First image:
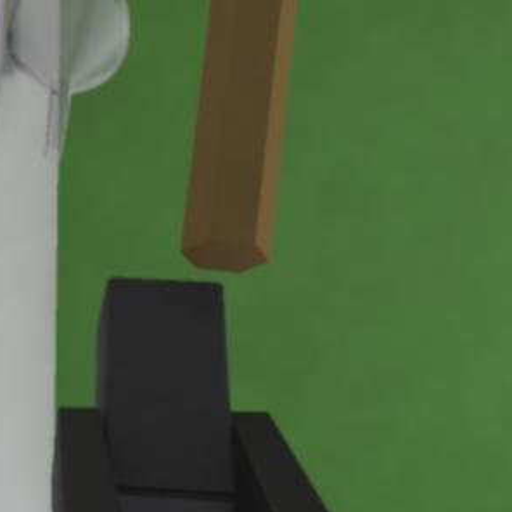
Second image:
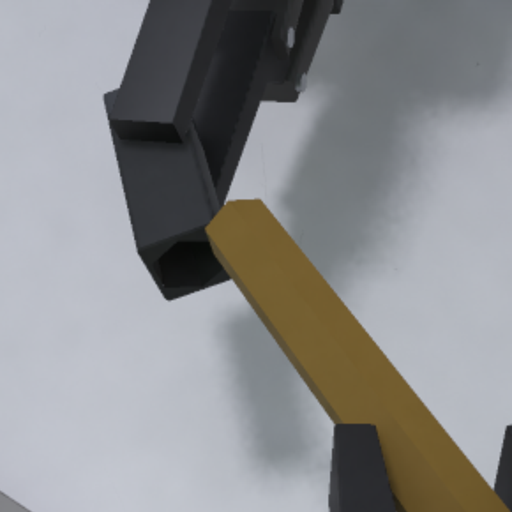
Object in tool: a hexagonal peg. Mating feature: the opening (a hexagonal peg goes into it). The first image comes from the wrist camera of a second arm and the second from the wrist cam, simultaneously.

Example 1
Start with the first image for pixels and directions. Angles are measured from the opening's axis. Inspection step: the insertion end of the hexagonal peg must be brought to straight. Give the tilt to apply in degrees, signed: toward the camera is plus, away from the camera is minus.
14°
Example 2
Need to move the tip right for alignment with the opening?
no
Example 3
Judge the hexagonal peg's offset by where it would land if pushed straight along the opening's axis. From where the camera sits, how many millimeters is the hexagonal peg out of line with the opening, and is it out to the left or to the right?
10.7 mm, to the right
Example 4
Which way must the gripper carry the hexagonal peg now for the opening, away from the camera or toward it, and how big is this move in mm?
Away from the camera, 9.3 mm.
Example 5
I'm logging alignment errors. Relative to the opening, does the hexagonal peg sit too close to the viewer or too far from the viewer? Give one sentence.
It sits too close to the viewer.
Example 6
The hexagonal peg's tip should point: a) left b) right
b
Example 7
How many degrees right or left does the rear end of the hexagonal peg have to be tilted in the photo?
8° left.
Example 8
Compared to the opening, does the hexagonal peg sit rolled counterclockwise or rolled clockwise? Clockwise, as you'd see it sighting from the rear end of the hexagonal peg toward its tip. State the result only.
clockwise
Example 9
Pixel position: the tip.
(224, 256)
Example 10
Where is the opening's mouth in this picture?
(156, 306)
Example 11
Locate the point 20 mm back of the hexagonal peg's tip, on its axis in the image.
(238, 137)
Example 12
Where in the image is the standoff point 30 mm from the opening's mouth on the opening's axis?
(154, 165)
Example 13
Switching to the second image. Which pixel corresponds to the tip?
(236, 226)
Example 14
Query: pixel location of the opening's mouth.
(190, 264)
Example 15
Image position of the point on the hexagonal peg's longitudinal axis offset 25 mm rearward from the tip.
(300, 311)
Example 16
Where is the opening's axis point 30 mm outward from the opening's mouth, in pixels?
(222, 392)
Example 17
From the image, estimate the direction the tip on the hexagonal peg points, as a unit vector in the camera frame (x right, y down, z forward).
[-0.45, -0.71, 0.54]
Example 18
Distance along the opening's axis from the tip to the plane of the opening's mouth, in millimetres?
2.0 mm
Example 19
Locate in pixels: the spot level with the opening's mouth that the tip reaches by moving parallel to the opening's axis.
(234, 218)
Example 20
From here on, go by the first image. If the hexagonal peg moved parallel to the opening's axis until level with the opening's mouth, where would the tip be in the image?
(225, 267)
